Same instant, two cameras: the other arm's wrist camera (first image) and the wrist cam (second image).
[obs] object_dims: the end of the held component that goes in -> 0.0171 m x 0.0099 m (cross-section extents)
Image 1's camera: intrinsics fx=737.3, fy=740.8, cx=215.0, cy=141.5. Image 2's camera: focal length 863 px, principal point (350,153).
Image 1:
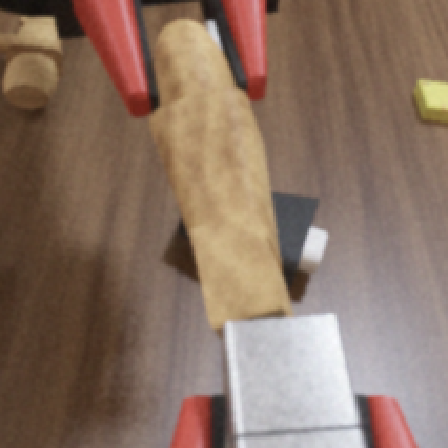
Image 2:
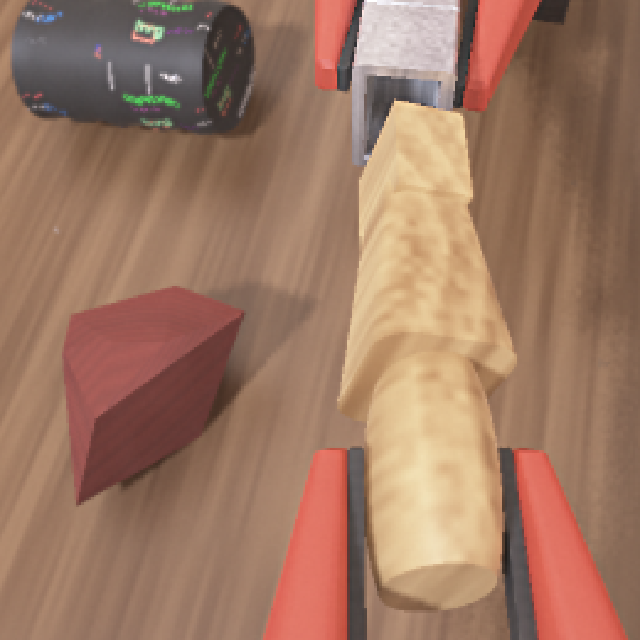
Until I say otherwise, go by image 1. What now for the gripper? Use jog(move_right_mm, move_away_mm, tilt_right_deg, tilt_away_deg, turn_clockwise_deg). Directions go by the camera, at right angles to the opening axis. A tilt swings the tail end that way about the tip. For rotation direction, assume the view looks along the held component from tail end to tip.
jog(1.6, -1.1, 6, 3, -15)

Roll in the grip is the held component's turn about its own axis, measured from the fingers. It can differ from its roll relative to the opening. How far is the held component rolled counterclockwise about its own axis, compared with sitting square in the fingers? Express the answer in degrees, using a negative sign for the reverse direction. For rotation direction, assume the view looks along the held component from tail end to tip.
-15

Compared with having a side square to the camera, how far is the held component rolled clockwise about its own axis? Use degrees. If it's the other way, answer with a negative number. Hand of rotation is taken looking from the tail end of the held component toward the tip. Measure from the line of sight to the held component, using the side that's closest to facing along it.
6

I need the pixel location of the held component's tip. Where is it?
(261,342)

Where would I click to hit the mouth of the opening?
(275,360)

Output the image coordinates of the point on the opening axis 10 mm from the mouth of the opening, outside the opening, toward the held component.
(266,293)

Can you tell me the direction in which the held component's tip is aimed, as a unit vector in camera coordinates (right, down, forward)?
[0.19, 0.74, -0.64]

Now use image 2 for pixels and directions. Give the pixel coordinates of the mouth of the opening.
(400,122)

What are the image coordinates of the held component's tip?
(408,145)

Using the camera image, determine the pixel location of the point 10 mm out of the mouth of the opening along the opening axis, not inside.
(395,174)

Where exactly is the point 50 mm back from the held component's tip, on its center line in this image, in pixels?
(430,492)

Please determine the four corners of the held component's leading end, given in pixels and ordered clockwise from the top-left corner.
(395,99), (459,113), (421,186), (361,175)

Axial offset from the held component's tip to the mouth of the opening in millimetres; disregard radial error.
3.3 mm

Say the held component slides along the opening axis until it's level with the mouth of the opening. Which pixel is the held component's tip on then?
(410,129)

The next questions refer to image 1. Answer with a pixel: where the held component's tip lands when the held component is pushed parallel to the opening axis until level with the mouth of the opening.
(264,365)
